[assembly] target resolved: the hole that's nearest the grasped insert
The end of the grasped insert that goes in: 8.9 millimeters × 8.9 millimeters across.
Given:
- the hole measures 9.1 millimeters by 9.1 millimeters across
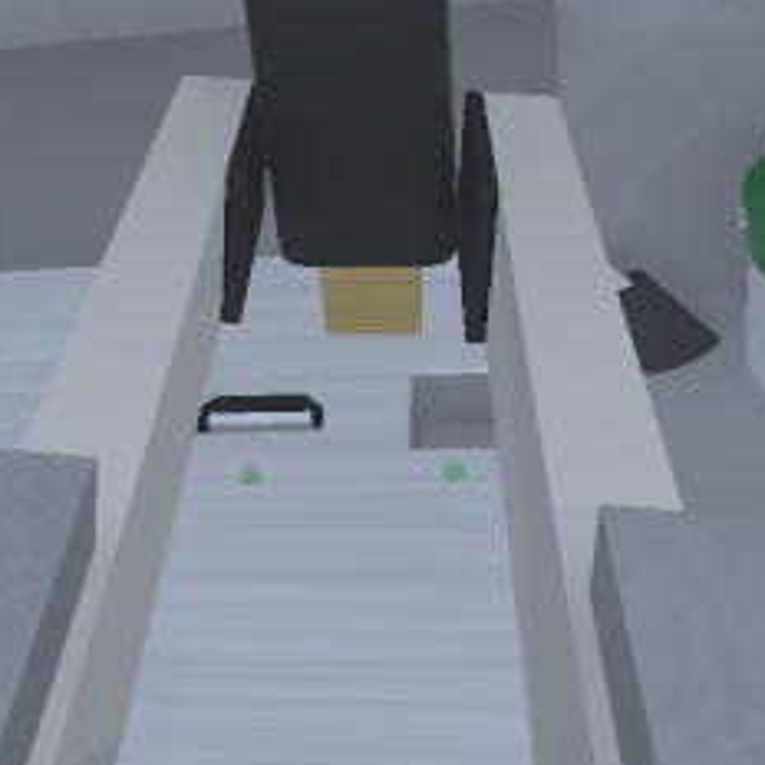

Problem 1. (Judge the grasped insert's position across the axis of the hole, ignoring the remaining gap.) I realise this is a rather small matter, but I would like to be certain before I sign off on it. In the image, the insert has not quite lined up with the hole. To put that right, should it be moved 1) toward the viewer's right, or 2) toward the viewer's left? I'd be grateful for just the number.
1
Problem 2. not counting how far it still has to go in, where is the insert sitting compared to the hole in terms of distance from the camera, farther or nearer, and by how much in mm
farther, 1.0 mm
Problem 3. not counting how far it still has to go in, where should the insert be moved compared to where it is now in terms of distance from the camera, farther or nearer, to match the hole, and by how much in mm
nearer, 1.0 mm
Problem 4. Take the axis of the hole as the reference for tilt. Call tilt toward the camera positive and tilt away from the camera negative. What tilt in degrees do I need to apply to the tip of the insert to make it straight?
-4°
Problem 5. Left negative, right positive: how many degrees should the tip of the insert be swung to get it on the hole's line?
5°
